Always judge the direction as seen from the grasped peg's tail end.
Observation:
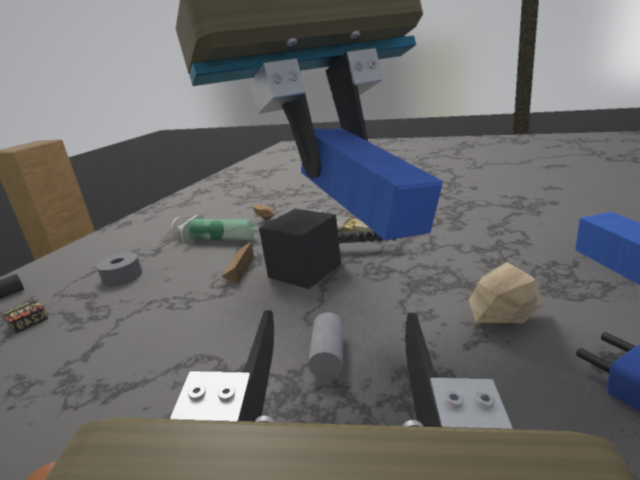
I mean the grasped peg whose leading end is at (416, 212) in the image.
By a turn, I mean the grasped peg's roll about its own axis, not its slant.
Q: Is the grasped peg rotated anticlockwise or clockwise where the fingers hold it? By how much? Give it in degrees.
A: 9° anticlockwise
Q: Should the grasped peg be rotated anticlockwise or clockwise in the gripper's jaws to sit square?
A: Clockwise
